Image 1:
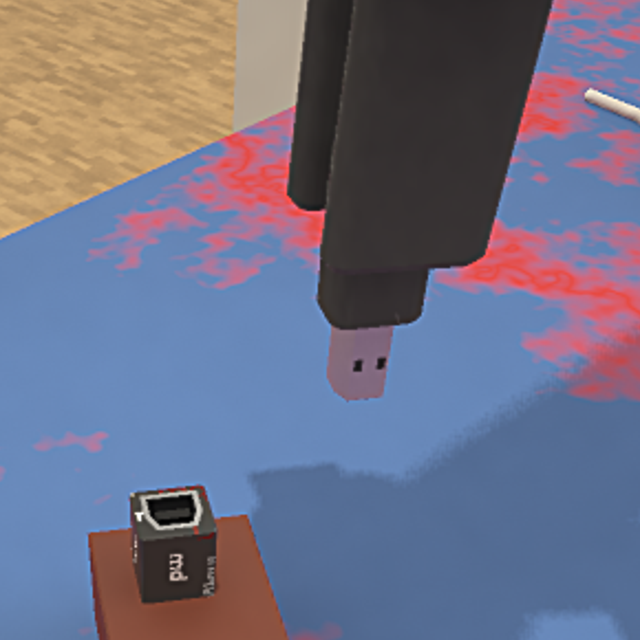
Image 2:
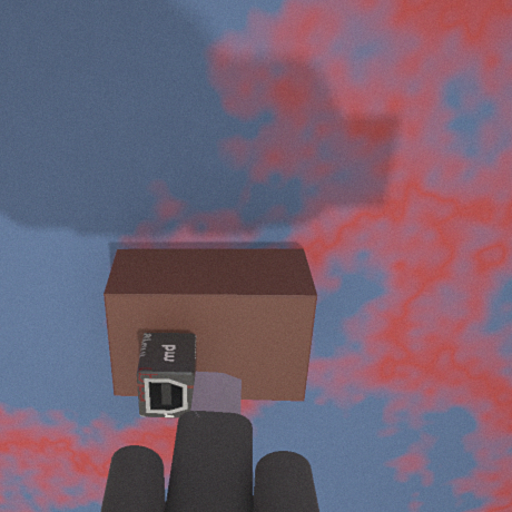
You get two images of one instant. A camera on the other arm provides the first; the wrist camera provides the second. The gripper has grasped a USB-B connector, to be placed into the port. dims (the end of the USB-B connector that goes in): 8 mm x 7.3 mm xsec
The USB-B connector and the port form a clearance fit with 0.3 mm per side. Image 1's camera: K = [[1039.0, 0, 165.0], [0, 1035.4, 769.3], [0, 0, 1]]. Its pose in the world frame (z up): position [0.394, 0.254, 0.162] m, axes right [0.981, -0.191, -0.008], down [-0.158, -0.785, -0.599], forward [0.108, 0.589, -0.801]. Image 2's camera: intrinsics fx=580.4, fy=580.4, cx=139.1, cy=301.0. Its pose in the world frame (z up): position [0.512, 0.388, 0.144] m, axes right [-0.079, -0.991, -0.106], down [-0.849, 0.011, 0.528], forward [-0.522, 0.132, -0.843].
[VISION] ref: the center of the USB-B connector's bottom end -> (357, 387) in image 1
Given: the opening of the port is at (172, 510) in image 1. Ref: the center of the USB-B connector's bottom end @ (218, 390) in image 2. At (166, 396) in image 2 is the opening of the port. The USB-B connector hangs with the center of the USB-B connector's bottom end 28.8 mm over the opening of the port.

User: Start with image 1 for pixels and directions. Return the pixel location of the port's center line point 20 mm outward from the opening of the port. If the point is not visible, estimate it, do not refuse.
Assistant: (172, 413)

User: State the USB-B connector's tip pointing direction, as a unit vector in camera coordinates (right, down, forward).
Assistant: [0.02, 0.64, 0.77]

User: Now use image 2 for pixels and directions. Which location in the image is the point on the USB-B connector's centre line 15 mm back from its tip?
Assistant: (213, 459)

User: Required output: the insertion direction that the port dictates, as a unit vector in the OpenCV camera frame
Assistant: [0.11, -0.53, 0.84]

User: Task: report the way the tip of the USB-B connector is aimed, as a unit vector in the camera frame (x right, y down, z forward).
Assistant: [0.16, -0.53, 0.84]

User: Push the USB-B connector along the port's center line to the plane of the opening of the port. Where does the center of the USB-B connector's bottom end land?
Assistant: (217, 298)

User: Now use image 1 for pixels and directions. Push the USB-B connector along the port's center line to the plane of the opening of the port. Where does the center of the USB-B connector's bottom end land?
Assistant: (334, 534)

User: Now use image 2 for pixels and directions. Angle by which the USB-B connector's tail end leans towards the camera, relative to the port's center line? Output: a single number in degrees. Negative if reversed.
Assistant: 0

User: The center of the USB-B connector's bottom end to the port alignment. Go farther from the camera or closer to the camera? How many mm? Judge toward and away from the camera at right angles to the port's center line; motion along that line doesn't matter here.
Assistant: 27 mm farther

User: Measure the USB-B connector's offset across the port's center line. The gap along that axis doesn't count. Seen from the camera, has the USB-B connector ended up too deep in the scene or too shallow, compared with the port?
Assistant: Too shallow

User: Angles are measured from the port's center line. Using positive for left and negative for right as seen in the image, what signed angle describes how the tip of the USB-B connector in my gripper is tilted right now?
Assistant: -3°

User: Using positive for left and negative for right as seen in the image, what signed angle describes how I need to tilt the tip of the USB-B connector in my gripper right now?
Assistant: 3°

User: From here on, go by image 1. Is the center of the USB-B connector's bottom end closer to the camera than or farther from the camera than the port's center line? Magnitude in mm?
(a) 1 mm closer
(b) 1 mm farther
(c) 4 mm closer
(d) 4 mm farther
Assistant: c

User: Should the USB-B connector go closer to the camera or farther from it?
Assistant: Farther
